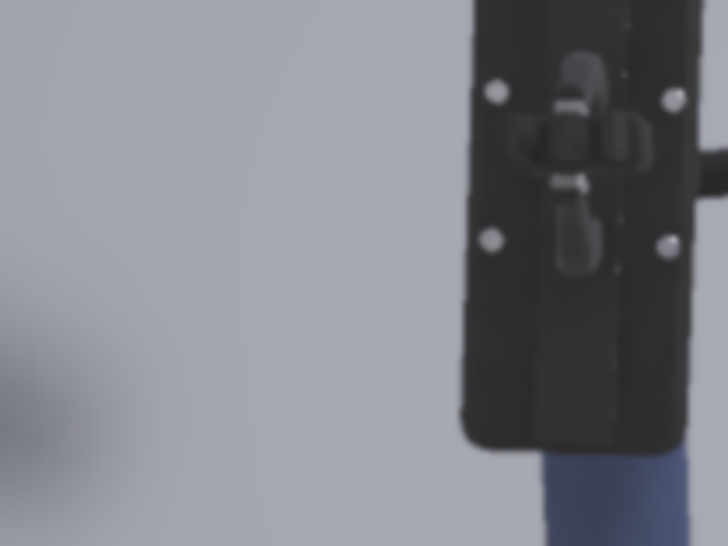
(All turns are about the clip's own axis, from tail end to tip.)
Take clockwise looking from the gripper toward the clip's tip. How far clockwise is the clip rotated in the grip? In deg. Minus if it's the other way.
4
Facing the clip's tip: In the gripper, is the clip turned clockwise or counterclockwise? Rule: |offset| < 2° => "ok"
counterclockwise
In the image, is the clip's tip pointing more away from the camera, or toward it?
toward
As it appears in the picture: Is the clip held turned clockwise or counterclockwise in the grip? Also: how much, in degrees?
counterclockwise, 4°
